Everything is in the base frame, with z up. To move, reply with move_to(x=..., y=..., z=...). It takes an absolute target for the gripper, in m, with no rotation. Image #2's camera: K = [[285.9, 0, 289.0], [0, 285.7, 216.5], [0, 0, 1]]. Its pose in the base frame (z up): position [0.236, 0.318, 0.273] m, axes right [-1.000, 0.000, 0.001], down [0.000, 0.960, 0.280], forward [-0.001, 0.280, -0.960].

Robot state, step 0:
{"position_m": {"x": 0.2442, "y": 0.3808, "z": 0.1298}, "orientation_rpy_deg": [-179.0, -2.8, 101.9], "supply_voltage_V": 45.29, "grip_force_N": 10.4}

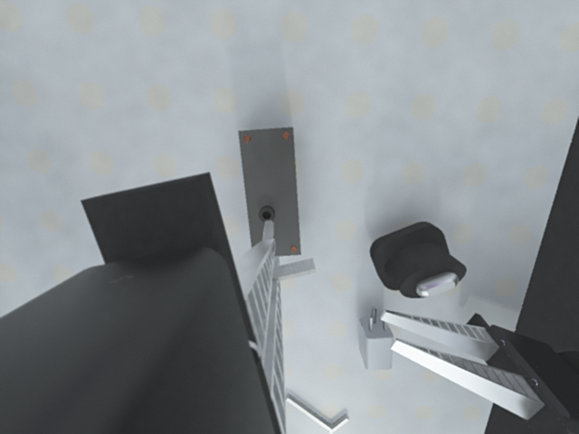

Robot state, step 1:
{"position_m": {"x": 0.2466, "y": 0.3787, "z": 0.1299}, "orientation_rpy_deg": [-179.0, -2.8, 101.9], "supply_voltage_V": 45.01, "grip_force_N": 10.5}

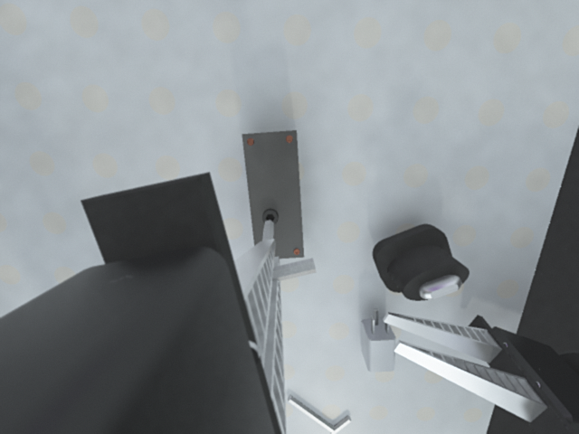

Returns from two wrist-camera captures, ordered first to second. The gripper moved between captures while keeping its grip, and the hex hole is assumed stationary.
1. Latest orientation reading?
[-179.0, -2.8, 101.9]
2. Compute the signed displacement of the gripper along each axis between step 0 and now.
{"x": 0.0024, "y": -0.0021, "z": 0.0001}
